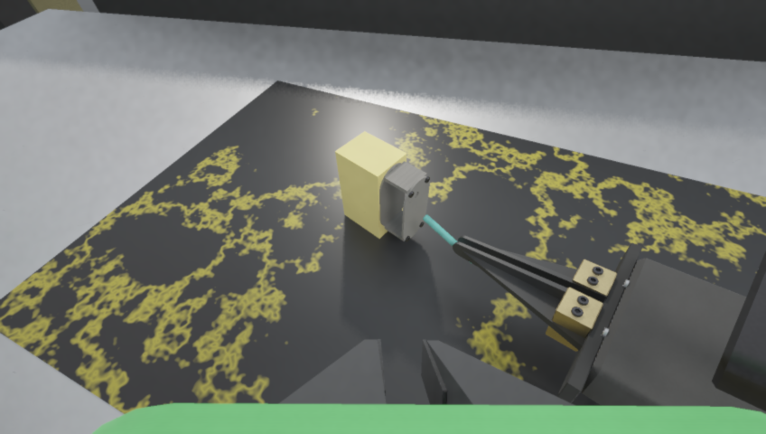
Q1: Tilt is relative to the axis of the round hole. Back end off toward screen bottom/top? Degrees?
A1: Toward screen bottom, 11°

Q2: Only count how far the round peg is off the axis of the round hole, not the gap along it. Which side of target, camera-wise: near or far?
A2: Far.

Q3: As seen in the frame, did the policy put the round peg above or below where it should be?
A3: Below

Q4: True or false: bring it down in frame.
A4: False

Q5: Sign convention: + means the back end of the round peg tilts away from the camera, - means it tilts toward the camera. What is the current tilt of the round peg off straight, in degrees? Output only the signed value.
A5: +14

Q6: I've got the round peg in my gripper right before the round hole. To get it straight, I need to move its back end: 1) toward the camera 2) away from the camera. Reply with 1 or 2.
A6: 1

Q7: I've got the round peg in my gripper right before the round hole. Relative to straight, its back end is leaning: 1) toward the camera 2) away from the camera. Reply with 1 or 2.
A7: 2
